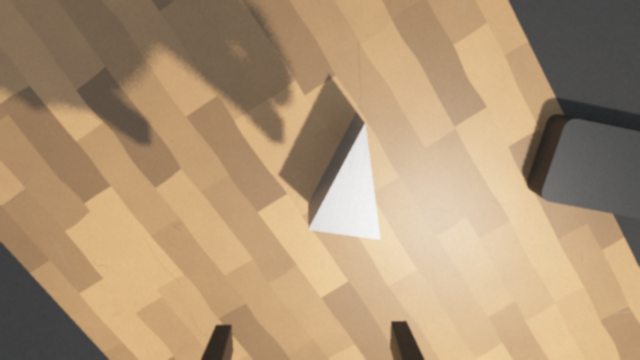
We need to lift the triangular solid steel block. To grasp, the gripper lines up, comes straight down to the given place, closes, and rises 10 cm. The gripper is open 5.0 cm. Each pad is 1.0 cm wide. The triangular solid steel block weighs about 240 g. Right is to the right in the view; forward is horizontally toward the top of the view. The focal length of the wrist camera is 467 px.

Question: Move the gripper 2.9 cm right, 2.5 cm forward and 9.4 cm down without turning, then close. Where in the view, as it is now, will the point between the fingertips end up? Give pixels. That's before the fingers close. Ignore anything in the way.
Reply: (369, 177)

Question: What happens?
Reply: It's held firmly, and lifts cleanly.
